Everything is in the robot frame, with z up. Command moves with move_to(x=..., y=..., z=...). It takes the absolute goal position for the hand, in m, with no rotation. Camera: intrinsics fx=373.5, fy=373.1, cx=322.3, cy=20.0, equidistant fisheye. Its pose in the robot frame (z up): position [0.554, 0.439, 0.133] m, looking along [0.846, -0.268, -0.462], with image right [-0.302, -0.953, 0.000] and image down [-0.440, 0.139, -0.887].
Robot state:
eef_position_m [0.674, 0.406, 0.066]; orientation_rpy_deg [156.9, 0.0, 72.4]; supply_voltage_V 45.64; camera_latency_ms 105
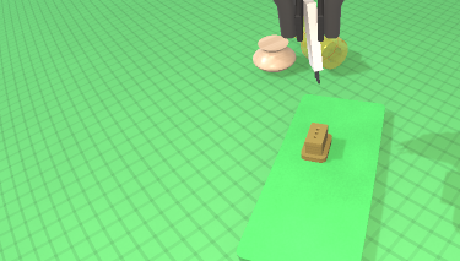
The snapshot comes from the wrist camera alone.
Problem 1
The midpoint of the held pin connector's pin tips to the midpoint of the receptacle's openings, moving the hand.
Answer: move_to(x=0.671, y=0.408, z=0.040)
